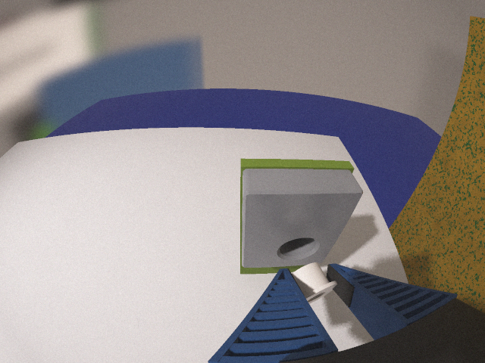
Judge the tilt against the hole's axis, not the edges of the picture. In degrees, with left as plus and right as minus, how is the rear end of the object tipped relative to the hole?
-16.3°
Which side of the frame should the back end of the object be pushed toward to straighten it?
Left
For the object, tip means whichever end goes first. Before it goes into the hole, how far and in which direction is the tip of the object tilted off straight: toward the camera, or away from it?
5.8° toward the camera
